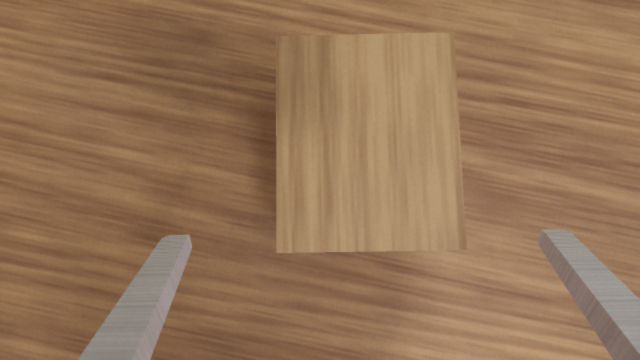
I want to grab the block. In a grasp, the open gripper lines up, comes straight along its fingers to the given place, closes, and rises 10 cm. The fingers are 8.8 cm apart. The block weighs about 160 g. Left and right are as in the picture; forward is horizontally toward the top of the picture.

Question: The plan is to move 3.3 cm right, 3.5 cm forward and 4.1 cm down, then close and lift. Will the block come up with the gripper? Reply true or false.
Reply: false
